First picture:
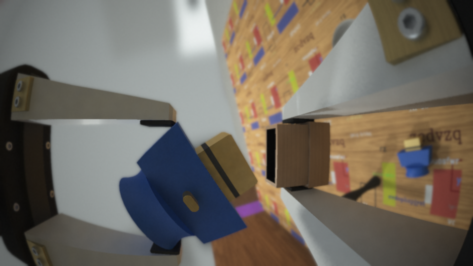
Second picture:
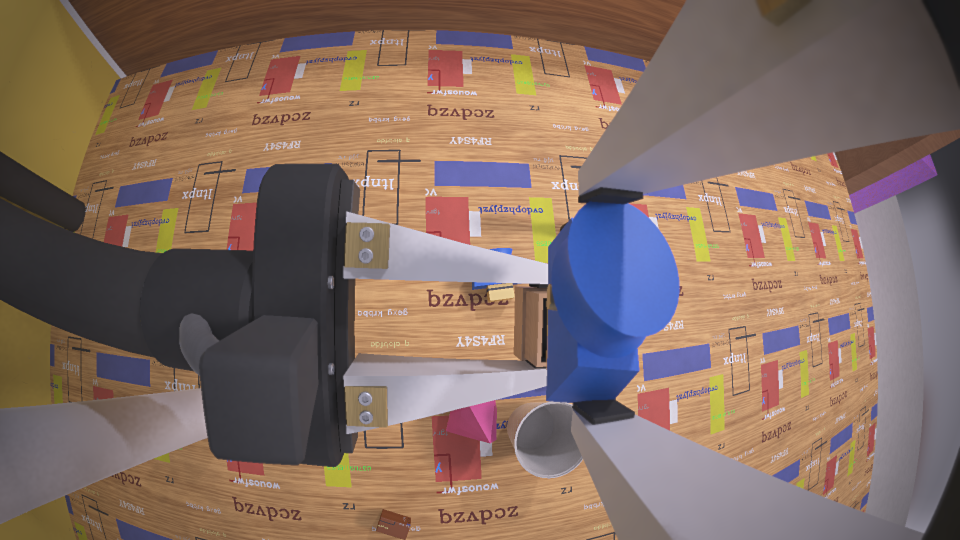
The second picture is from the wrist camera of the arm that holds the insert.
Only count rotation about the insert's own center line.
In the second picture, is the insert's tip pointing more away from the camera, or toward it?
away

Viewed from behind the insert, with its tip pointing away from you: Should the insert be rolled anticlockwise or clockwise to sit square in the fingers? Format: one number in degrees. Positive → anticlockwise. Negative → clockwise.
9

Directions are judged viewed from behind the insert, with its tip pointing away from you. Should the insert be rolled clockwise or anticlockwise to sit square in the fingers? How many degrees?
anticlockwise, 9°
